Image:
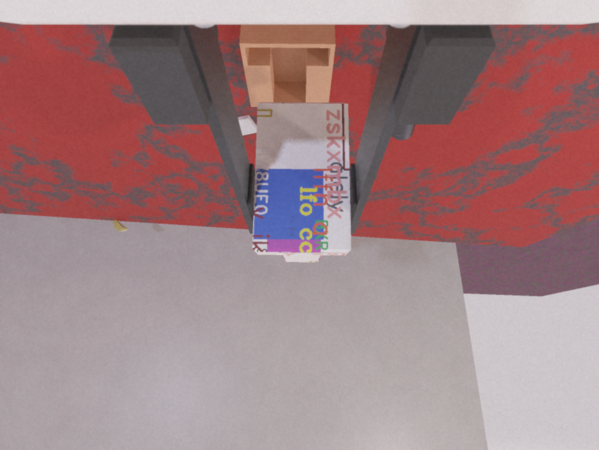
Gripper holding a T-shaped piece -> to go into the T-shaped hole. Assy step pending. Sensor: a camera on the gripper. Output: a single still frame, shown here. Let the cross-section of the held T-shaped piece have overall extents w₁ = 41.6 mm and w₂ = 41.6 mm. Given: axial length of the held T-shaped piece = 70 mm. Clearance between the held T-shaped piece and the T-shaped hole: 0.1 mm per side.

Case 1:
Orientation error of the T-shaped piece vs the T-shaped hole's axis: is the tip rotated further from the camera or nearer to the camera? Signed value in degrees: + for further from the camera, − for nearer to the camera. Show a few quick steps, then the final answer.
Tip at [302, 122]
50 mm back along its center line: [302, 217]
If it were straight, that would be at [302, 212]
The difference has a component of 6.2 px further from the camera
At about 0.8 px/mm, that's 6.2 / 0.8 = 7.8 mm
Its rear end leans asin(7.8 / 50) = 9° that way, so its tip points nearer to the camera
=> -9
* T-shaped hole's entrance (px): [288, 78]
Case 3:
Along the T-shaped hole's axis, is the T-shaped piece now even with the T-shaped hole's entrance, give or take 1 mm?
No
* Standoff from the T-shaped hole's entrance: 27.7 mm
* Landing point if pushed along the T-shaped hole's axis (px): [302, 80]
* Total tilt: 9°
